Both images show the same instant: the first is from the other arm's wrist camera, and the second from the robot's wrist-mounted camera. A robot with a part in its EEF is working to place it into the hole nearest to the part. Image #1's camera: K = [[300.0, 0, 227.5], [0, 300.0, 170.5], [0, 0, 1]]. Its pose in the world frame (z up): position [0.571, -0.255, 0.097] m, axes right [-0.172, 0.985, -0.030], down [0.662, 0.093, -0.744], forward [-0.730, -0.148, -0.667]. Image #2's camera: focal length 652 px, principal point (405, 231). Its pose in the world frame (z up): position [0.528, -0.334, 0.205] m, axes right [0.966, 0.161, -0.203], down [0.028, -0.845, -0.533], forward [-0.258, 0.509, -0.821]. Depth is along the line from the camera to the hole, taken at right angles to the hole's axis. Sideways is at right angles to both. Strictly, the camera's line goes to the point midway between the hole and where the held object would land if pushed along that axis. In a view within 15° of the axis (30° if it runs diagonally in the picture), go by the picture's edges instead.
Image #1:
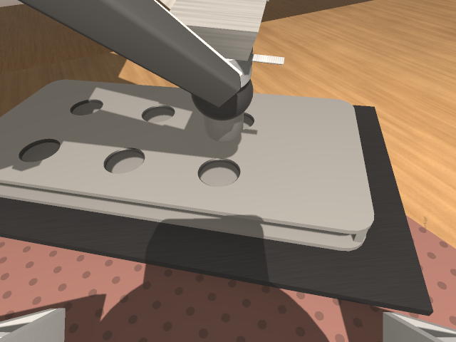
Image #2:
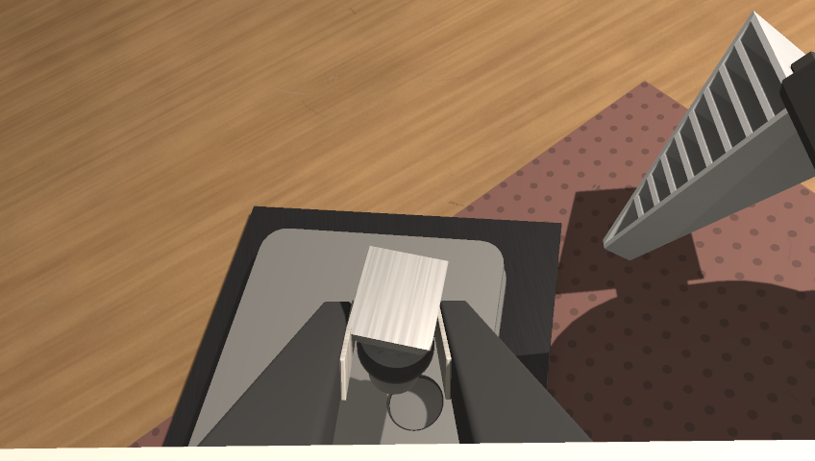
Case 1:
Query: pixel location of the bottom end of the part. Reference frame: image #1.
(223, 127)
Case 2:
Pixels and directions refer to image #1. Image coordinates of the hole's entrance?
(219, 171)
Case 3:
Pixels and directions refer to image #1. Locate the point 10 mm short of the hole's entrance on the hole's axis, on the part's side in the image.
(217, 152)
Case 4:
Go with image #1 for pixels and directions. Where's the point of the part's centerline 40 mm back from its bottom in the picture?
(219, 23)
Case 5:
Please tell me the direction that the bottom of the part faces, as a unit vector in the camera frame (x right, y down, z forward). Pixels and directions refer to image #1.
[0.02, 0.56, 0.83]
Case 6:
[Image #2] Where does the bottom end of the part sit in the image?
(393, 370)
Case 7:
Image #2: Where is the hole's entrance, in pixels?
(415, 401)
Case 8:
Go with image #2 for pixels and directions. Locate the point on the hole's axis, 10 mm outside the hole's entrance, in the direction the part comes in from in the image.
(408, 390)
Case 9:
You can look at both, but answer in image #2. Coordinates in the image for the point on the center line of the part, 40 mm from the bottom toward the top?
(398, 304)
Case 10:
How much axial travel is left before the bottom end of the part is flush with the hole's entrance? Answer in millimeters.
19.8 mm
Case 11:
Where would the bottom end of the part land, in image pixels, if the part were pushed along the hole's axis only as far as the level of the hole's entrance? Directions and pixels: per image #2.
(408, 393)
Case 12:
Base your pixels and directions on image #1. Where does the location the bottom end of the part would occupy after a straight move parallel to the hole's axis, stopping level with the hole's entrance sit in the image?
(225, 168)
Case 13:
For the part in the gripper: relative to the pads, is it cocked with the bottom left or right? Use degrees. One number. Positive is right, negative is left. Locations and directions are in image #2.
-2
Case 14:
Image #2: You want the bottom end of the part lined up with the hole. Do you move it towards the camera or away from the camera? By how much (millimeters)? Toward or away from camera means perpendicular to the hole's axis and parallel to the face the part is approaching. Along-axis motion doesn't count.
Towards, 3.4 mm
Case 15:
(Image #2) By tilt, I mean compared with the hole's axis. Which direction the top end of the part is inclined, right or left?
It is inclined to the right.
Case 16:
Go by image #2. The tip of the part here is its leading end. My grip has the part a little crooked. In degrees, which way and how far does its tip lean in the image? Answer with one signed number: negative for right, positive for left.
12°
